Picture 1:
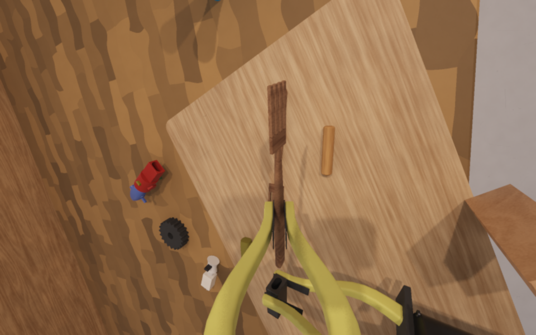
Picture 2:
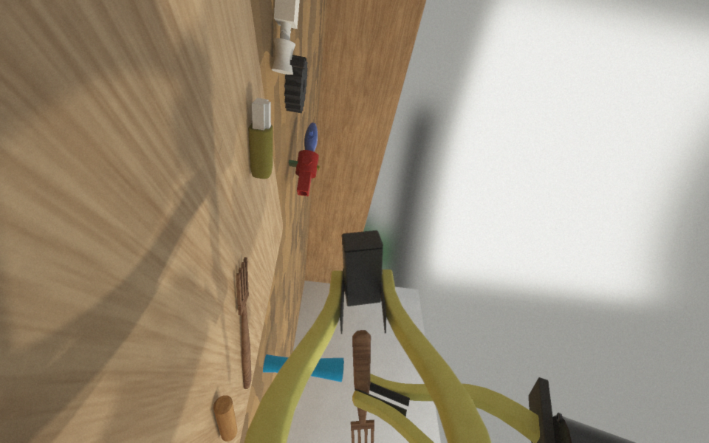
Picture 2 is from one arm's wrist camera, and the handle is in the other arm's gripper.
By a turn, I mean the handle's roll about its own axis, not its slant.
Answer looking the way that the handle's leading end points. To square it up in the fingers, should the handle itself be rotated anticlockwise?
yes

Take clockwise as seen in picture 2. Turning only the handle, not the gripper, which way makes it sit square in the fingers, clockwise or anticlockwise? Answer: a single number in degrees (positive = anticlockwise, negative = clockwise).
-27
